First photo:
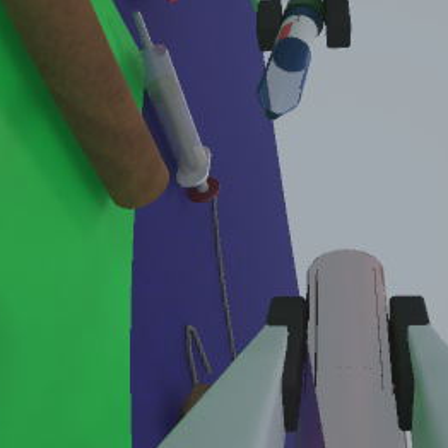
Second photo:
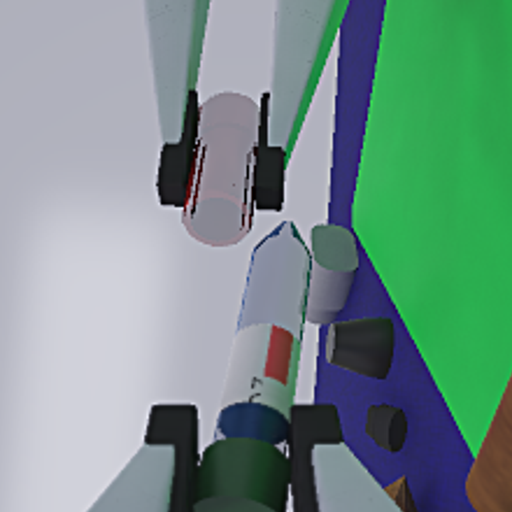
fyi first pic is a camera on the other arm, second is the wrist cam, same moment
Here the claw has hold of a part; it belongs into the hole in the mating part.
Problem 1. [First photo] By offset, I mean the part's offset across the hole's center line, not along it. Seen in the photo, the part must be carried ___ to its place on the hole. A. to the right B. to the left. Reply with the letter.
A
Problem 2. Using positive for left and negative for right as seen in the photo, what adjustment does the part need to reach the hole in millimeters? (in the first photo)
-17.2 mm
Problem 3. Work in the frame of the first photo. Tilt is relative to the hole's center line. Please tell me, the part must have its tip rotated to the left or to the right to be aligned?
To the right.
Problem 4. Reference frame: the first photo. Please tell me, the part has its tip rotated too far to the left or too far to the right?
Too far to the left.
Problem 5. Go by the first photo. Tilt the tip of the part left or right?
Right
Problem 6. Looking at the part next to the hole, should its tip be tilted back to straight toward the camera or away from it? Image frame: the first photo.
Its tip should be tilted back away from the camera.
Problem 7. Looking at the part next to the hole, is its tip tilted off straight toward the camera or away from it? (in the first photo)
Its tip is tilted off toward the camera.
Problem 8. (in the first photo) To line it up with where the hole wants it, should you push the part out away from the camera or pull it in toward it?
Push out
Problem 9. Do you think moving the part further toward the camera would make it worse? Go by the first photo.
Yes
